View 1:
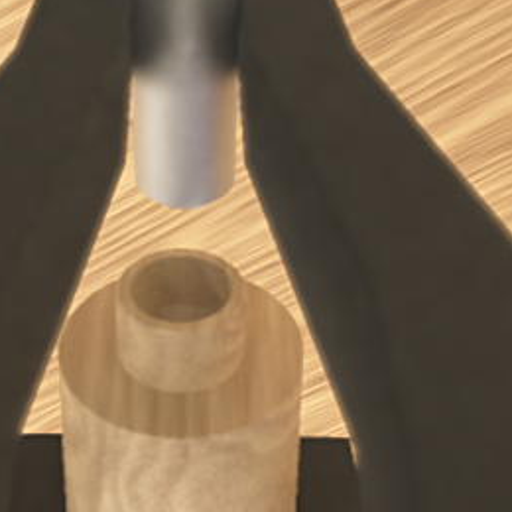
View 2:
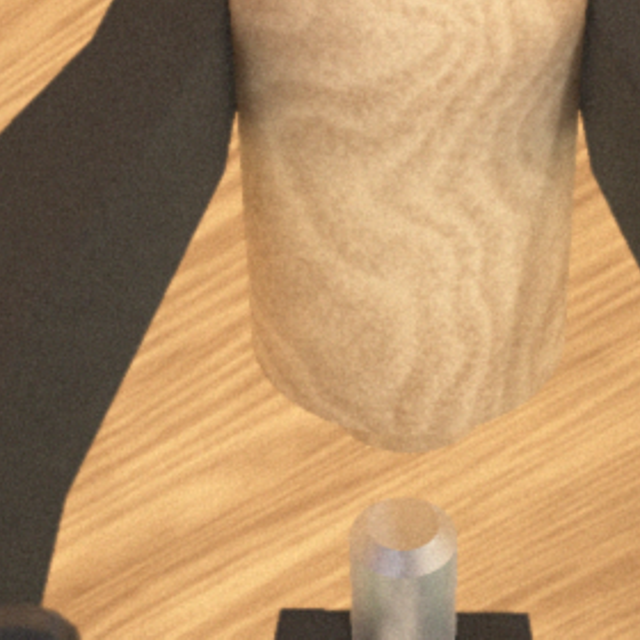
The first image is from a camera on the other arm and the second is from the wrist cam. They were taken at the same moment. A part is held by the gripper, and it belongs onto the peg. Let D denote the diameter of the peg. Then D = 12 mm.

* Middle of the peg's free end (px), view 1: [185, 189]
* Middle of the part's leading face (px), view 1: [180, 288]
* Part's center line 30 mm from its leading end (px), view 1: [181, 456]
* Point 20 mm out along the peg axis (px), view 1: [185, 317]
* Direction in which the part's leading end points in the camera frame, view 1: [0.00, -0.86, -0.50]
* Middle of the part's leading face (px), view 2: [408, 399]
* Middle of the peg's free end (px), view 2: [403, 523]
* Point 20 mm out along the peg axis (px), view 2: [402, 383]
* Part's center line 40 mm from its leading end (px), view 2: [407, 71]
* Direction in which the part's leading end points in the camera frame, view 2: [0.01, 0.86, 0.51]
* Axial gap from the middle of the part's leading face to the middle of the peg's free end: 16.5 mm
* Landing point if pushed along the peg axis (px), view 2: [408, 513]
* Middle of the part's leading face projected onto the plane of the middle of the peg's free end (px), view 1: [180, 182]

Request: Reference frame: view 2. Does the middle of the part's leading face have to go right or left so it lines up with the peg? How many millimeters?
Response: Left, 0.6 mm

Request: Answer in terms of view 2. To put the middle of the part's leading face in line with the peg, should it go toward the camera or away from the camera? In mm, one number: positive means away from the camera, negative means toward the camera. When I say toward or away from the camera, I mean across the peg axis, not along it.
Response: -1.5
